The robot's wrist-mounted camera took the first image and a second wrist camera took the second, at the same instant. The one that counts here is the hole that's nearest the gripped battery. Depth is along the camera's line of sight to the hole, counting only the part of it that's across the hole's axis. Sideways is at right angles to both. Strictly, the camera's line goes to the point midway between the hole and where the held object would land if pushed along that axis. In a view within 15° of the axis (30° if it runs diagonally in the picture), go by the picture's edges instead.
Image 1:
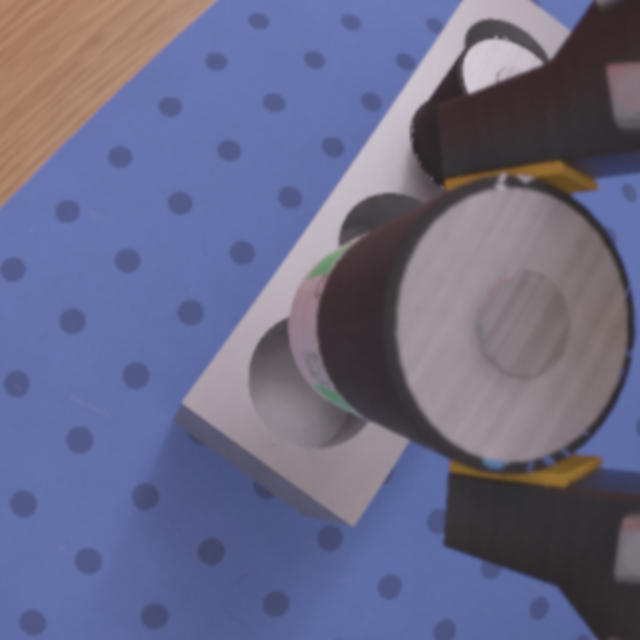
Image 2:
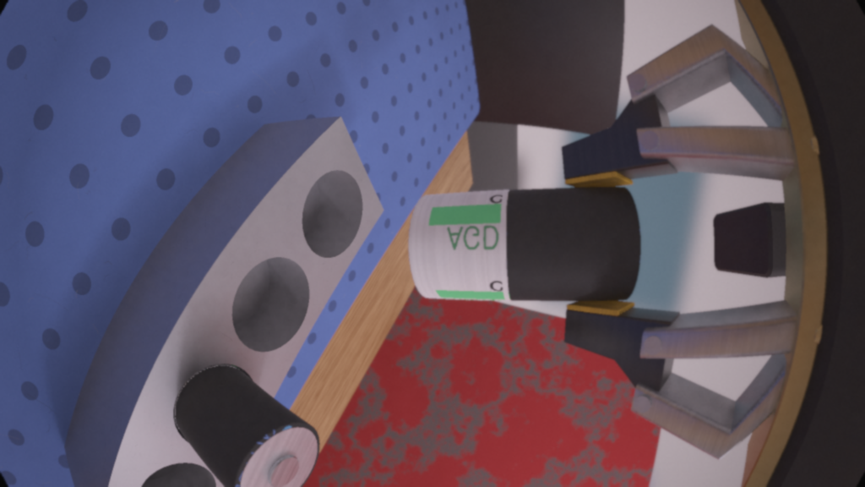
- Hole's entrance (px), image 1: x=316, y=379
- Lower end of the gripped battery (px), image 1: x=371, y=327
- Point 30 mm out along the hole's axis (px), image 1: x=351, y=358
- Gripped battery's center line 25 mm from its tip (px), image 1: x=414, y=326
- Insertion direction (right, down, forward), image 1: [-0.01, 0.22, 0.98]
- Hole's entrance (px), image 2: x=335, y=214
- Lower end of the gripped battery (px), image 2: x=429, y=246
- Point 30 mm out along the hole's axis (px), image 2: x=399, y=227
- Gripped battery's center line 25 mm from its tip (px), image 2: x=507, y=245
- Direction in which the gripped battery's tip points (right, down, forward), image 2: [-0.94, 0.02, 0.35]
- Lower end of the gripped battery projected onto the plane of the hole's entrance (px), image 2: x=332, y=224
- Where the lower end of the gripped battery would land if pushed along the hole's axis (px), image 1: x=317, y=363
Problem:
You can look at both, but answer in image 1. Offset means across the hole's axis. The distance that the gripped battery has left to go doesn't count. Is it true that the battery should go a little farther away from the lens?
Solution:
No
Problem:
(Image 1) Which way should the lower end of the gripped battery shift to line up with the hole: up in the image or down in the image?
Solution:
Down
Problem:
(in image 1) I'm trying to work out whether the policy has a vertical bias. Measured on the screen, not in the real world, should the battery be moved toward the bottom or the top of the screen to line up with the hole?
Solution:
Bottom
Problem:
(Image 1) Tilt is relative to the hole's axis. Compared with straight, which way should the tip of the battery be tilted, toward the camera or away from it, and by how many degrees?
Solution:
Toward the camera, 9°
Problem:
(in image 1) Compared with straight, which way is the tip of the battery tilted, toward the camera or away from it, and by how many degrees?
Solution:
Away from the camera, 9°
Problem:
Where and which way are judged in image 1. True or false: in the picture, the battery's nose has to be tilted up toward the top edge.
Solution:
False
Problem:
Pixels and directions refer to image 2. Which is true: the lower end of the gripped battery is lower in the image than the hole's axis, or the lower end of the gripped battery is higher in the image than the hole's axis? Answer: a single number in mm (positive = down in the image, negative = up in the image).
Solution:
+4.0
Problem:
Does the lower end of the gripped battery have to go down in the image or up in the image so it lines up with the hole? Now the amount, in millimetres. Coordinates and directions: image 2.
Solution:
4.0 mm up
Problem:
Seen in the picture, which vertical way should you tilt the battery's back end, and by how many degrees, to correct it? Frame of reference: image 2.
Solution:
Down, 12°
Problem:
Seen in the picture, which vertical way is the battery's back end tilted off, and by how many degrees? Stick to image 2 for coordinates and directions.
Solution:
Up, 12°
